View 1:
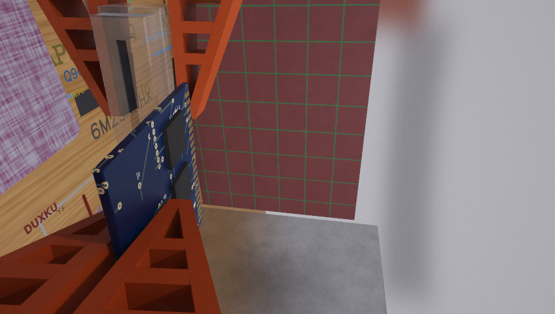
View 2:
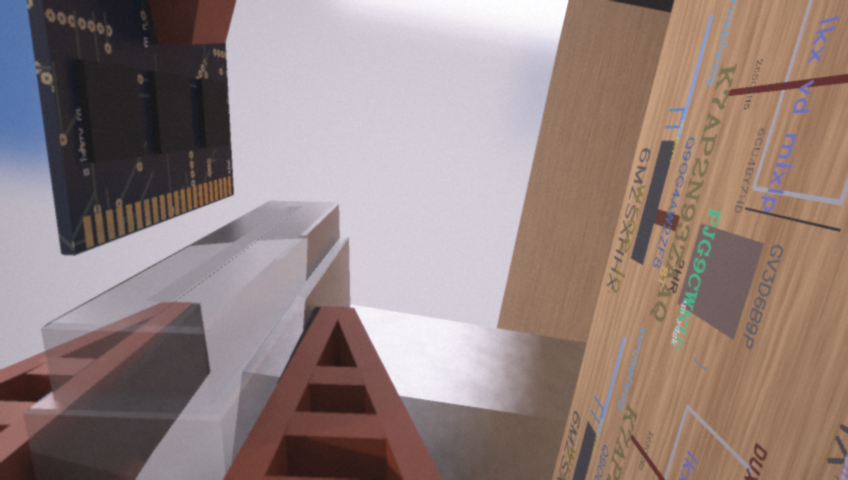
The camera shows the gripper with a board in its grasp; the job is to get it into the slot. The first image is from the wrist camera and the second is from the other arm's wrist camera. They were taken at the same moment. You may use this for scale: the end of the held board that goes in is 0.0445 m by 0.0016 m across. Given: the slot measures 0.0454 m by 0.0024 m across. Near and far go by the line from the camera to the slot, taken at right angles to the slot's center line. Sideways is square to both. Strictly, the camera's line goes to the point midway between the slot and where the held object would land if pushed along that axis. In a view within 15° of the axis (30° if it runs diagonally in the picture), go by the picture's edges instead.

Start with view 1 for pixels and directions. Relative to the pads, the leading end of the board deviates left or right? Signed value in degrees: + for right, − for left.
1
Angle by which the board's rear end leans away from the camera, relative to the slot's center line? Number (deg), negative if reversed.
1
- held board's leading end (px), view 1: (193, 158)
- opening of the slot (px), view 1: (135, 125)
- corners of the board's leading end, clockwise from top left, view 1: (182, 83), (188, 83), (202, 218), (197, 217)
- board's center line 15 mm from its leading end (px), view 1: (177, 187)
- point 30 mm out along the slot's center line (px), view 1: (73, 183)
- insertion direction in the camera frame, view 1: [0.03, -0.45, 0.89]
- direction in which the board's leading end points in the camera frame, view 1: [0.05, -0.47, 0.88]
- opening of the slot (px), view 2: (248, 238)
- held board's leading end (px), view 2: (171, 217)
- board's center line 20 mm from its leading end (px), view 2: (160, 81)
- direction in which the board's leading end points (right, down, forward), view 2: [-0.03, 0.97, 0.22]
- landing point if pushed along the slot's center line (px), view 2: (172, 220)
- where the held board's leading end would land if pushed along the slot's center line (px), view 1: (193, 157)
